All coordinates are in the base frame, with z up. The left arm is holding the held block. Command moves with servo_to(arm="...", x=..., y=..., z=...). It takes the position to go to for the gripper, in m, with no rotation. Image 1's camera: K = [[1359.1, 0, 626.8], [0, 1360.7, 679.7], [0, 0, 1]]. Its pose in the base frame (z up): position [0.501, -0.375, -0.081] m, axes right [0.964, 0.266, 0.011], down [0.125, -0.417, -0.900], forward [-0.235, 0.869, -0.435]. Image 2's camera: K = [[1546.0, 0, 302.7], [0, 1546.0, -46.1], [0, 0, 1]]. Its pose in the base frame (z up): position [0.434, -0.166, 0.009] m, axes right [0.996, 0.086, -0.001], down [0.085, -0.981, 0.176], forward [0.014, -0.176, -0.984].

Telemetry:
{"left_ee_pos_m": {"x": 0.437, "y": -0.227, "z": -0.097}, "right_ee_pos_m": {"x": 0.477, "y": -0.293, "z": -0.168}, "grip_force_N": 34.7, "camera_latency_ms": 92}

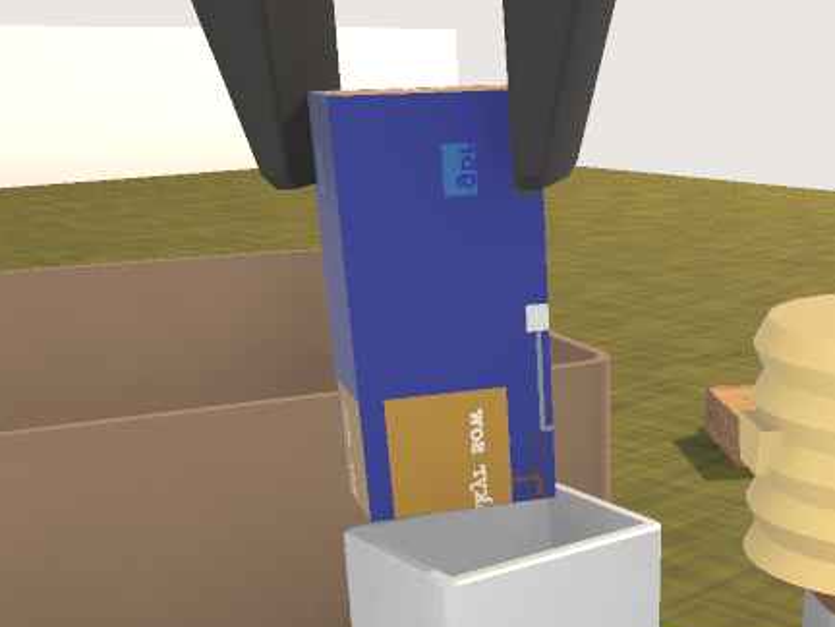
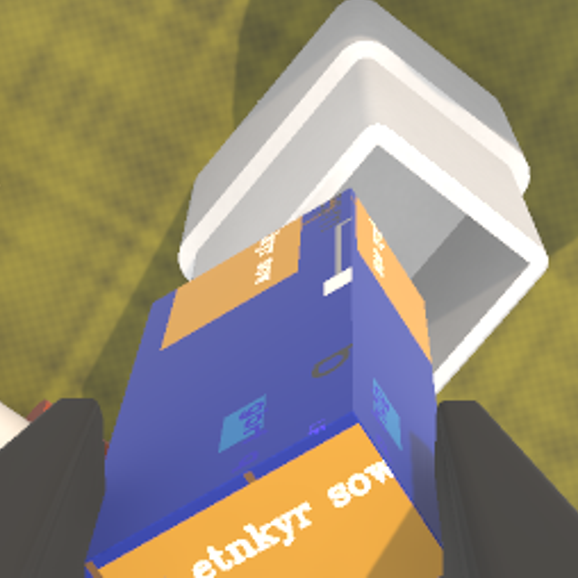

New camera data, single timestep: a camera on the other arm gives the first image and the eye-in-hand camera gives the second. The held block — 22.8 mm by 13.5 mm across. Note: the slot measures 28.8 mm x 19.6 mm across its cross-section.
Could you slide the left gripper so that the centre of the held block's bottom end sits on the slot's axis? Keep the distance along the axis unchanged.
servo_to(arm="left", x=0.445, y=-0.229, z=-0.097)
